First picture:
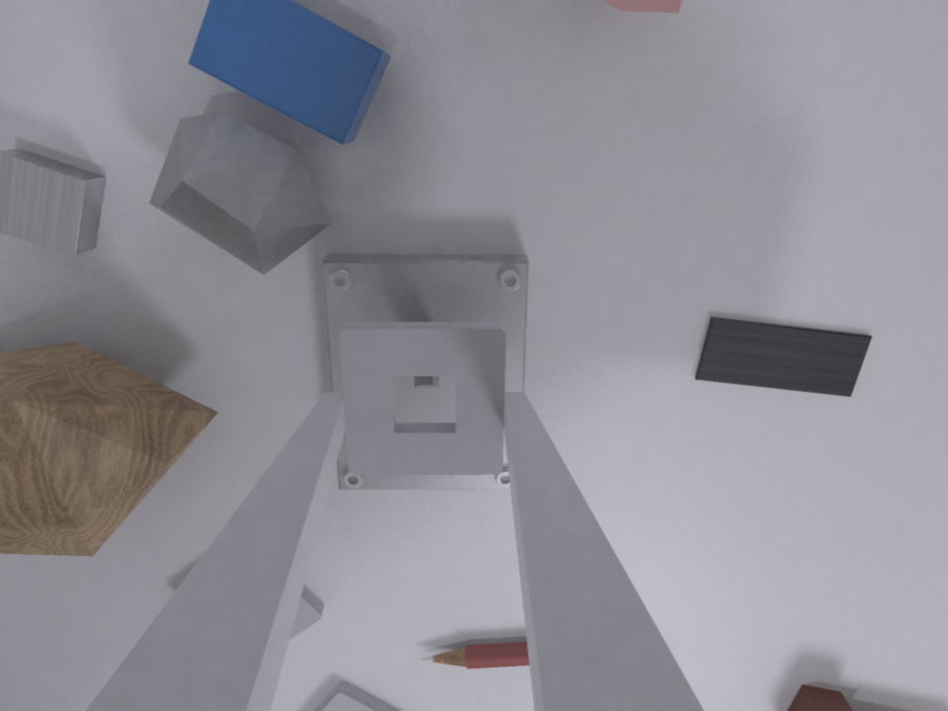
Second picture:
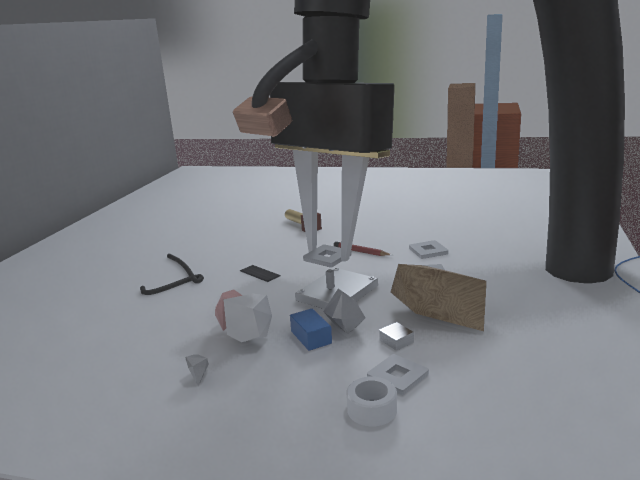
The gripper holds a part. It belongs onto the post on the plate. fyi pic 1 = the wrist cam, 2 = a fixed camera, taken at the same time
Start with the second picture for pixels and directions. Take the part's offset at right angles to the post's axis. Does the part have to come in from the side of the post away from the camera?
No

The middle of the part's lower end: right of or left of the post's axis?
Left
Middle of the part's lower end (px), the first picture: x=425, y=395
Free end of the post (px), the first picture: x=426, y=378
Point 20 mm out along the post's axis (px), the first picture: x=422, y=409
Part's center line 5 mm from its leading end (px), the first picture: x=424, y=403
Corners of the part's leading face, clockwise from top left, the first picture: x=342, y=321, x=504, y=321, x=501, y=463, x=352, y=464
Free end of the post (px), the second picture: x=329, y=269
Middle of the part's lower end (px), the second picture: x=327, y=258
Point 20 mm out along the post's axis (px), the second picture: x=328, y=253
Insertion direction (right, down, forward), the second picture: [0.06, 0.93, 0.36]
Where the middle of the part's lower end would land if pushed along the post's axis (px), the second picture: x=328, y=270
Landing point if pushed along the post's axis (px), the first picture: x=428, y=373
